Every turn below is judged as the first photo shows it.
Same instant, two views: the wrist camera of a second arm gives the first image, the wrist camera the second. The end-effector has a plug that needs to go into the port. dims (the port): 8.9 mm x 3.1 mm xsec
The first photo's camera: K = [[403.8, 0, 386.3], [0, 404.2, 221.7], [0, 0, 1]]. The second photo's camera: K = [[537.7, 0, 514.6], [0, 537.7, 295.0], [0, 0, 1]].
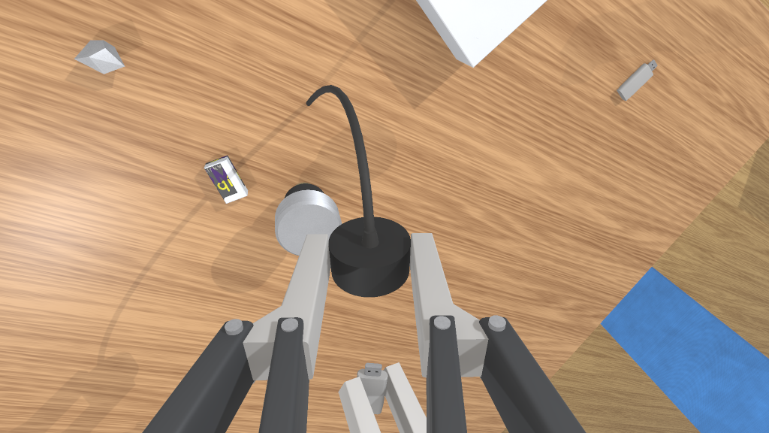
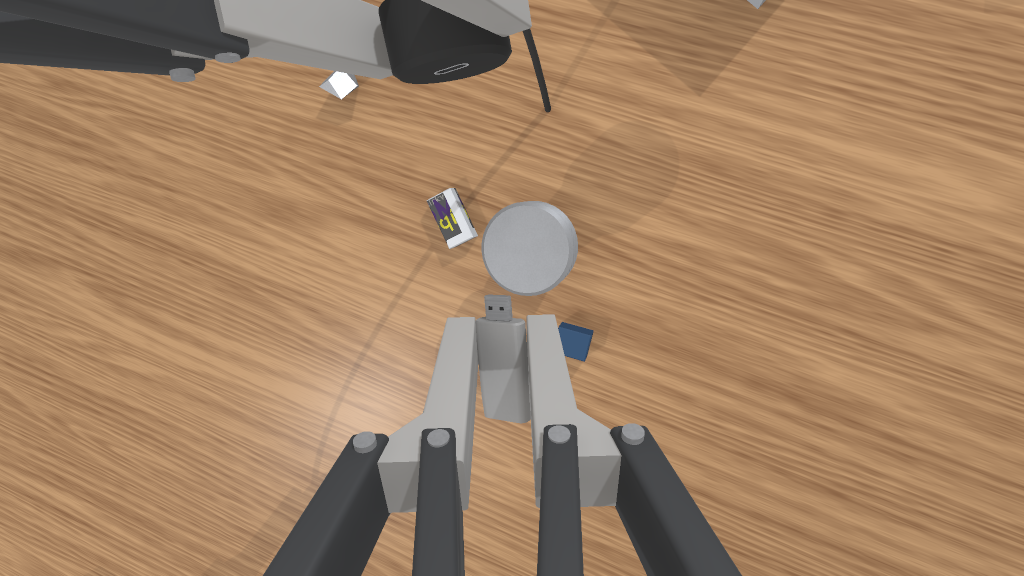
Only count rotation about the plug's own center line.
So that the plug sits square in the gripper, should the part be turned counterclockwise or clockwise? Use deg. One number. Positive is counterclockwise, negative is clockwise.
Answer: 29
